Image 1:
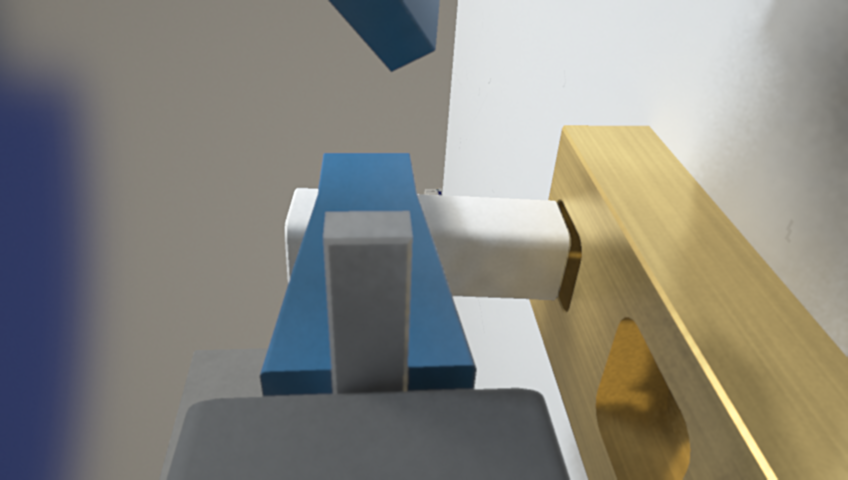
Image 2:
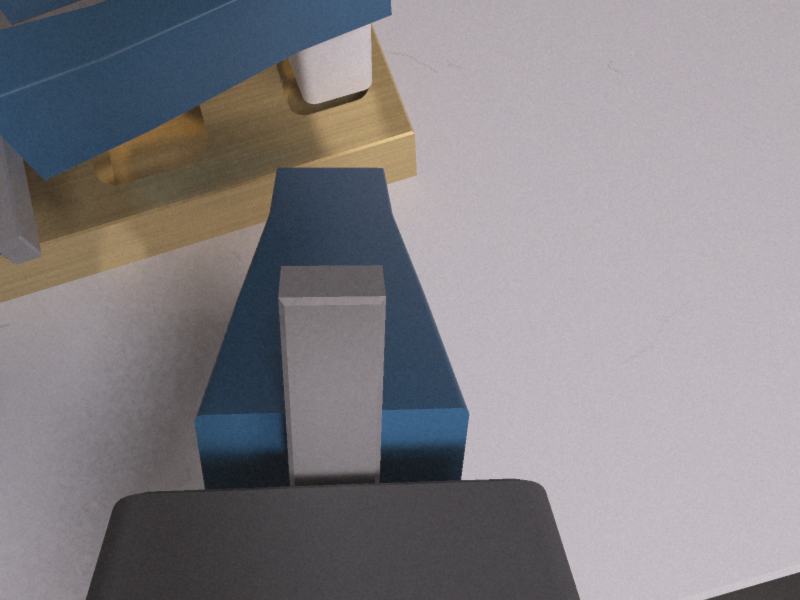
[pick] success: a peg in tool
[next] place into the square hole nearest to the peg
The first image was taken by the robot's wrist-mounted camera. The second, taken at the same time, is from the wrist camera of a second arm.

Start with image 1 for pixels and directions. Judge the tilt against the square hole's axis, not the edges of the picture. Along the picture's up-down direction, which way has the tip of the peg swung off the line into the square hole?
Downward
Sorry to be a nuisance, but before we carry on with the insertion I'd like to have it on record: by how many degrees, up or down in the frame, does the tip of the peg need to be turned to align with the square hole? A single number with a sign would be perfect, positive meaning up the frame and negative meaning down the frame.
+3°
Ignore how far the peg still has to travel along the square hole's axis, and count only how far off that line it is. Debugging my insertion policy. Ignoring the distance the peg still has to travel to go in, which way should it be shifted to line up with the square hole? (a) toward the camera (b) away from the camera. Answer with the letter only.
a
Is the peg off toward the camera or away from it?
away
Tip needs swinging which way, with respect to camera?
Away from the camera.
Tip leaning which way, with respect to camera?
Toward the camera.
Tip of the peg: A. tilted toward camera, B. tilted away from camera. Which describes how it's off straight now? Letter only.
A
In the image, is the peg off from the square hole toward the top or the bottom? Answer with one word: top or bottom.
top
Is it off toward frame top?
Yes
